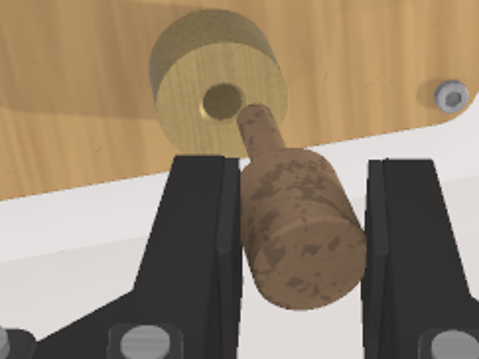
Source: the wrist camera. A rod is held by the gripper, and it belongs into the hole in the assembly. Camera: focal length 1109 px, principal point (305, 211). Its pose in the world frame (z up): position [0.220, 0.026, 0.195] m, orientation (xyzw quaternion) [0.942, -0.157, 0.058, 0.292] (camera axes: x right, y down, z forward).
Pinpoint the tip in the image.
(254, 119)
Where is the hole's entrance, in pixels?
(222, 104)
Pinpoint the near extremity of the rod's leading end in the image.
(249, 104)
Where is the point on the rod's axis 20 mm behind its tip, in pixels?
(287, 201)
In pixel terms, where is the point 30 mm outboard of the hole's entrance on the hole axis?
(256, 213)
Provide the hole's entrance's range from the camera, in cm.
16.4 cm
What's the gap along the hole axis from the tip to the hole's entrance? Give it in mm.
7.1 mm
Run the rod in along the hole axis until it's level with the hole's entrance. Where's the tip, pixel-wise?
(246, 96)
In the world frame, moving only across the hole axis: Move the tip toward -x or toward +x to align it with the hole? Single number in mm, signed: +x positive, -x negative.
-3.6
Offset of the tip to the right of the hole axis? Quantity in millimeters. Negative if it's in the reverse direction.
3.6
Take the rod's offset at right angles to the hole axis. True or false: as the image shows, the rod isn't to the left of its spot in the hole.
True
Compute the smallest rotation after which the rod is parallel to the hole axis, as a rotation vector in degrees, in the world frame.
[-5, -1, 0]
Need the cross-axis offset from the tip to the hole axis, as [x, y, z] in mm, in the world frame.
[-3.6, 0.2, 0.0]
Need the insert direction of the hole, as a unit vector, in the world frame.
[0.00, 0.00, -1.00]
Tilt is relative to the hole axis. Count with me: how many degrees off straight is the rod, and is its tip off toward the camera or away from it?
5 degrees, toward the camera.
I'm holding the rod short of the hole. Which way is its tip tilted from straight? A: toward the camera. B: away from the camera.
A
